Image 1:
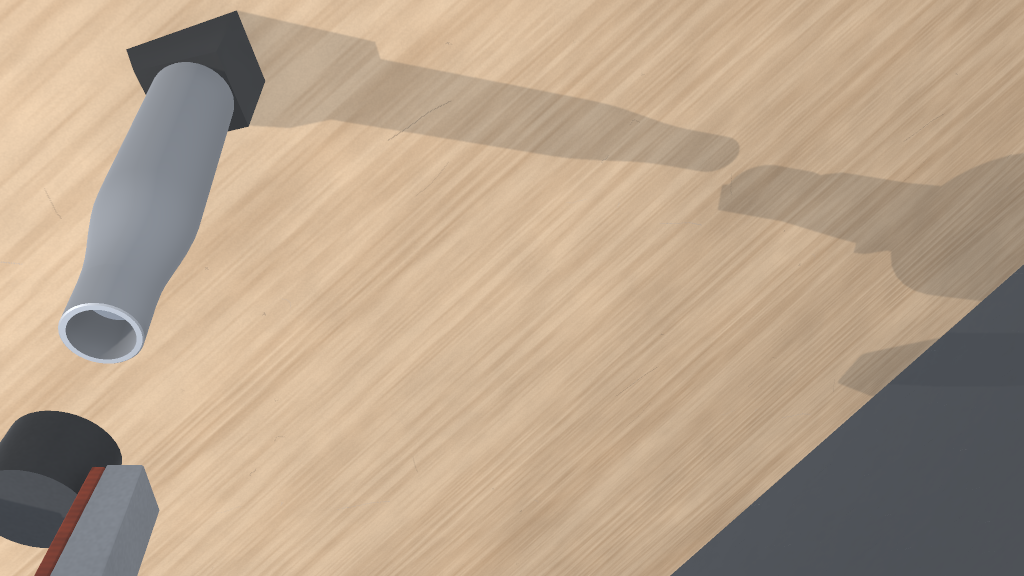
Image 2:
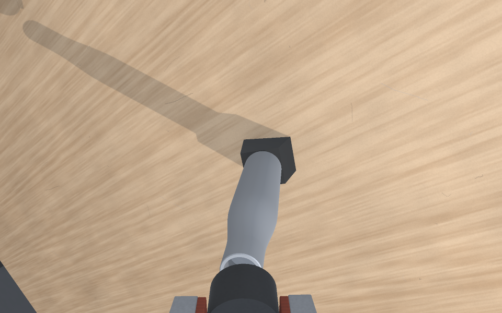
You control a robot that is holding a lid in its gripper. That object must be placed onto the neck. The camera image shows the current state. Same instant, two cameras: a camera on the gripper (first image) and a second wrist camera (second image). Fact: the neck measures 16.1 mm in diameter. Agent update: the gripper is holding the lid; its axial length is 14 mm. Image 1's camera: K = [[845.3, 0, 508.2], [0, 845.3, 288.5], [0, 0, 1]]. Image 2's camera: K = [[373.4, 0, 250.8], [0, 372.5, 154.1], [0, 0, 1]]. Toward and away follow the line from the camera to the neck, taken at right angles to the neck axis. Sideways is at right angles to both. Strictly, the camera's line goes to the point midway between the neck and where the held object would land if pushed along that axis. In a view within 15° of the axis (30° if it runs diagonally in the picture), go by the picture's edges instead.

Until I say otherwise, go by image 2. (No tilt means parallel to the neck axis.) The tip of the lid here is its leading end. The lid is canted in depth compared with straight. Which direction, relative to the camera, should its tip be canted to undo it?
Away from the camera

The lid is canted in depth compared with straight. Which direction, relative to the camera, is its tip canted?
Toward the camera

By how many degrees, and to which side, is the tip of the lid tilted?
7° to the left

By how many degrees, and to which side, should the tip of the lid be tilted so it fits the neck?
7° to the right

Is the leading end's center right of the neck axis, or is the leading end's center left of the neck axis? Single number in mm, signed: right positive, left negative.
2.1

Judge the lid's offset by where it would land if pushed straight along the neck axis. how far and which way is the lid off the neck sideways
2.1 mm right

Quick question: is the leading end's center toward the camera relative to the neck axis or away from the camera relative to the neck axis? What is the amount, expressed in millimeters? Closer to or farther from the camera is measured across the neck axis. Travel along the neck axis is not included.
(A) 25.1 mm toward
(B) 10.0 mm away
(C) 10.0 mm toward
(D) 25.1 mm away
C

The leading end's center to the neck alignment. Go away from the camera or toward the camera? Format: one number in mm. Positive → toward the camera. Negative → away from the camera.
-10.0

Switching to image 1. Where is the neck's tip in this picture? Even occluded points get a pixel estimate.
[101, 335]

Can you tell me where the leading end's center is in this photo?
[66, 449]

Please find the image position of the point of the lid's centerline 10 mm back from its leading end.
[42, 490]

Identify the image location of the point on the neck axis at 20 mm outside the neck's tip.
[73, 407]

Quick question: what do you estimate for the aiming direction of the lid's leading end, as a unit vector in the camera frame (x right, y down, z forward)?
[0.00, -0.58, 0.82]

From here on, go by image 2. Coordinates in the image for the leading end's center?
[243, 290]

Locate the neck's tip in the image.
[240, 272]

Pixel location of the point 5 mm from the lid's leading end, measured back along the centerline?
[243, 302]

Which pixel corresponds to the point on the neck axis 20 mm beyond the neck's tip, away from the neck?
[232, 311]

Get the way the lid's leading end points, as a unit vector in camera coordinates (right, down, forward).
[-0.01, -0.37, 0.93]

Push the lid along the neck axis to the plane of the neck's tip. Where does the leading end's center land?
[250, 251]

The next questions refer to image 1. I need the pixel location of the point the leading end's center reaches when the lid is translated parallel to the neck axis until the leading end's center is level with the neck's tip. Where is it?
[95, 370]

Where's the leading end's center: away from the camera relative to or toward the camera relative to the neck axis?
Away

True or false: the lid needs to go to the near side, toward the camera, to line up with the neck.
True
